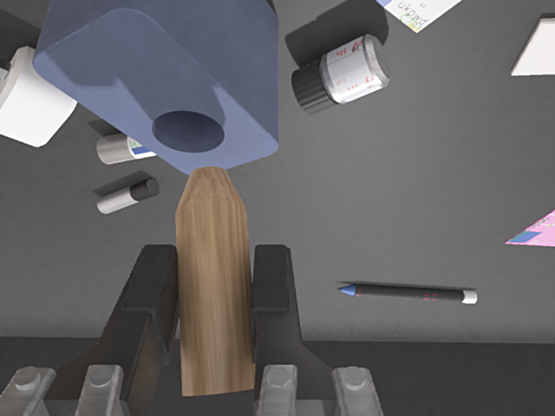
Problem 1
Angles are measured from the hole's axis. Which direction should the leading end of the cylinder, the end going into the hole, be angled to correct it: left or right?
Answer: right
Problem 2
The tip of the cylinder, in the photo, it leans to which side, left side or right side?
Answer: left
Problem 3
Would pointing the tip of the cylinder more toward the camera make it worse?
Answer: Yes
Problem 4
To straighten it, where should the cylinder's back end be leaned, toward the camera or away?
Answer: It should be leaned toward the camera.
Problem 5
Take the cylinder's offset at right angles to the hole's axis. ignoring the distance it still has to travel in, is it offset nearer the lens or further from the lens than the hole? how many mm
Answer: further from the lens, 8.3 mm
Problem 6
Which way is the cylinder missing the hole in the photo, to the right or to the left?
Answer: It's missing it to the right.
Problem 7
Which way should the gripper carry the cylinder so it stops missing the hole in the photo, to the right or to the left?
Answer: It should carry it to the left.
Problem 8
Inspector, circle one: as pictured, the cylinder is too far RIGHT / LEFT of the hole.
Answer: Right
